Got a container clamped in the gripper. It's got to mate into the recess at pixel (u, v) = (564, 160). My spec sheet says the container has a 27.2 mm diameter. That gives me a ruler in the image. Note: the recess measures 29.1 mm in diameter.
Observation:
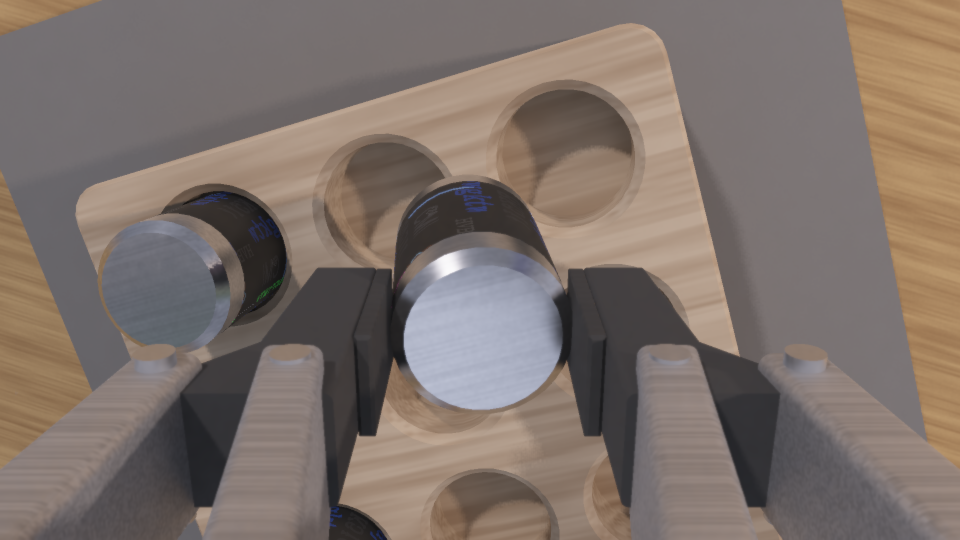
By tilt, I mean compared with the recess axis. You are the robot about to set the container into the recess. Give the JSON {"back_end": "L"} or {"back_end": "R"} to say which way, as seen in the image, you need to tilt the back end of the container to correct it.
{"back_end": "L"}

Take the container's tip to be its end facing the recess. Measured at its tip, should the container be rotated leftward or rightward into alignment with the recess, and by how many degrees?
Rightward, 11.0°

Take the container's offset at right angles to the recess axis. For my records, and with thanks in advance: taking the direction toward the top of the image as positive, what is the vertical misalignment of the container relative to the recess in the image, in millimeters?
-13.4 mm

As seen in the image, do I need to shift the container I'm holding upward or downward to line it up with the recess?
upward

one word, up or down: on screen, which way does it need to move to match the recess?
up

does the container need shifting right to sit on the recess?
yes

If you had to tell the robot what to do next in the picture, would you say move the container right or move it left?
I'd say move it right.

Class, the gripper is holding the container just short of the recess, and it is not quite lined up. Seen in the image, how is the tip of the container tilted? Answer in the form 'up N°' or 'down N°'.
up 6.5°

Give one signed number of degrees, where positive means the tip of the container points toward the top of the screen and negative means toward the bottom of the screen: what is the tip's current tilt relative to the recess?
6.5

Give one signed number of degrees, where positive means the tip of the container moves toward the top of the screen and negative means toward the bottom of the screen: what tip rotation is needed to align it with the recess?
-6.5
